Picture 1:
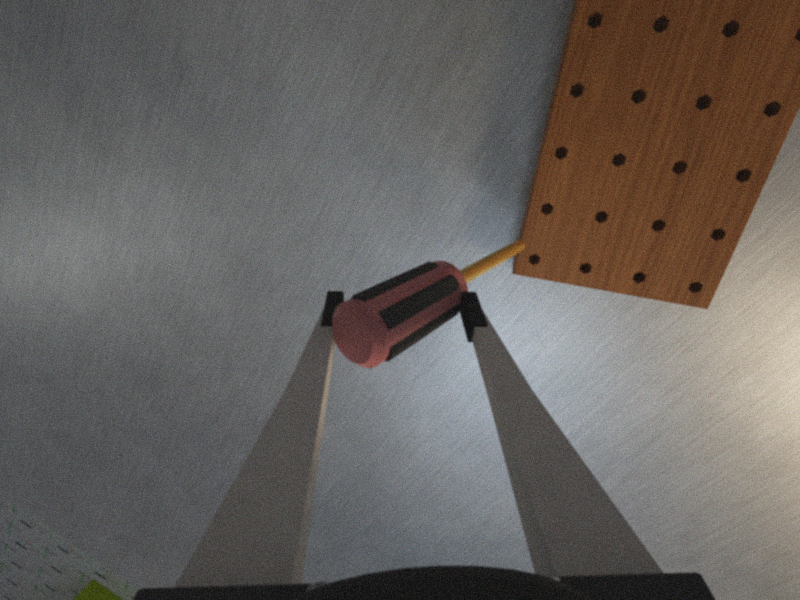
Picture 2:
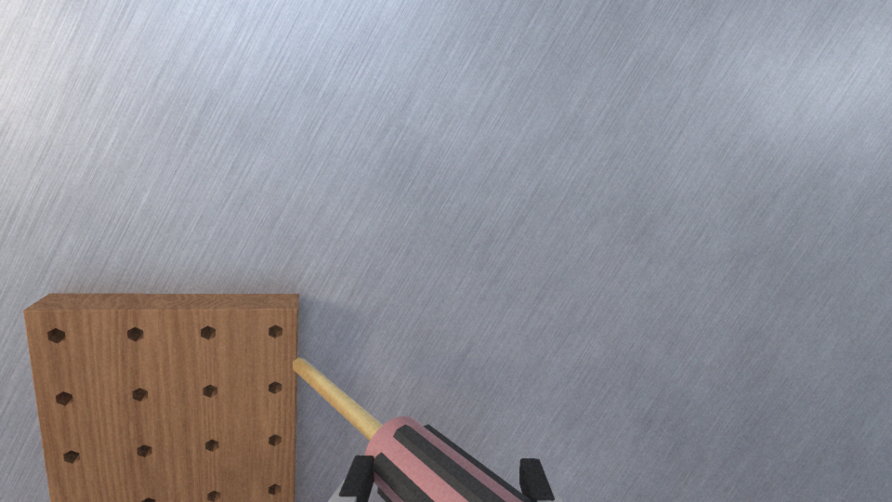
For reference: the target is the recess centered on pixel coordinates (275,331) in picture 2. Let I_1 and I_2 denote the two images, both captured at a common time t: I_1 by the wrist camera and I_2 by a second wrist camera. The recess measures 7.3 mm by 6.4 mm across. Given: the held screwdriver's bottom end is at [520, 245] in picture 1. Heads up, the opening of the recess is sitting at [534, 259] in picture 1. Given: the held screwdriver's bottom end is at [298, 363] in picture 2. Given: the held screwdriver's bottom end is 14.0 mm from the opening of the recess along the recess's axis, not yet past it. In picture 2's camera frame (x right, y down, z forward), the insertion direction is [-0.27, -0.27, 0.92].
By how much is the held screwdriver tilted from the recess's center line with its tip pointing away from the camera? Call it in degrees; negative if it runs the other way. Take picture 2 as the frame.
6
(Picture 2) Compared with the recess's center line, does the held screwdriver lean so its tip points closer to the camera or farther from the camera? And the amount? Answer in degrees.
farther, 6°
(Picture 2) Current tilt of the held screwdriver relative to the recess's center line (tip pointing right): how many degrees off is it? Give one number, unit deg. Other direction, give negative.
-23
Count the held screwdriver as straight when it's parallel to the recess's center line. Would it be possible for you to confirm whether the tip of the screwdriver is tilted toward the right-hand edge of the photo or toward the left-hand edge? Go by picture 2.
It is tilted toward the left-hand edge.
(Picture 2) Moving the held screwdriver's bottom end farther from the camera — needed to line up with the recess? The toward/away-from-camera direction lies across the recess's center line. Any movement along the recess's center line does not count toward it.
no
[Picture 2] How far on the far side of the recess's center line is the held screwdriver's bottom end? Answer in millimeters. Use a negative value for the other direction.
10
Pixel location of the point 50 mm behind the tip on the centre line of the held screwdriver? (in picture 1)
[479, 267]
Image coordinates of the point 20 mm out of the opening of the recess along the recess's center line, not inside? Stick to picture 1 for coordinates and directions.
[536, 269]
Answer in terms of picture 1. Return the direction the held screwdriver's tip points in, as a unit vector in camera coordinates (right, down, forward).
[0.61, -0.32, 0.73]
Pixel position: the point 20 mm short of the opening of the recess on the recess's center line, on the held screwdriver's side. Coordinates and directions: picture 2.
[272, 349]
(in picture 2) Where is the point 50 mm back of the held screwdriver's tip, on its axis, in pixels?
[348, 408]
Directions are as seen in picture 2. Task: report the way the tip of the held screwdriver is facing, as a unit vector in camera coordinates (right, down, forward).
[-0.63, -0.19, 0.75]
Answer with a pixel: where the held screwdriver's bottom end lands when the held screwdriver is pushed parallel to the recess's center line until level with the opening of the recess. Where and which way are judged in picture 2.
[299, 350]
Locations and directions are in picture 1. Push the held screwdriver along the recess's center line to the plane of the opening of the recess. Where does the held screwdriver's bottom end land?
[519, 239]
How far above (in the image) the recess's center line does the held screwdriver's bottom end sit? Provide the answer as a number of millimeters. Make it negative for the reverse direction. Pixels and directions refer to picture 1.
12
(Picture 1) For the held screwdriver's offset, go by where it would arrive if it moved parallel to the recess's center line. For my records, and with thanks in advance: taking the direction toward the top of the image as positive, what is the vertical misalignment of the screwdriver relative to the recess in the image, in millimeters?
+12 mm
